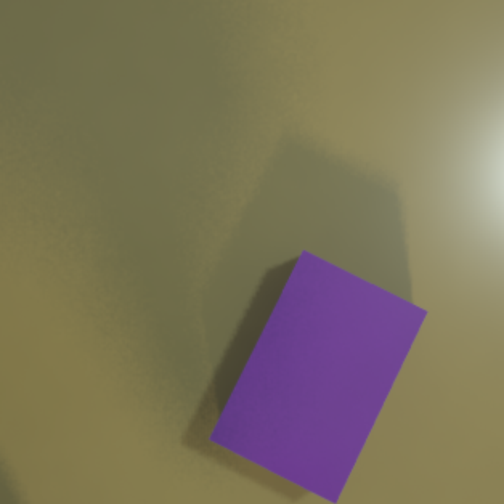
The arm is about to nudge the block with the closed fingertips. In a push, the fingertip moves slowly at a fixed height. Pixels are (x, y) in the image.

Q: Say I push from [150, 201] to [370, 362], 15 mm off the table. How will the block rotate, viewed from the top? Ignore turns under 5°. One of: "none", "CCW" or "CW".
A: CW
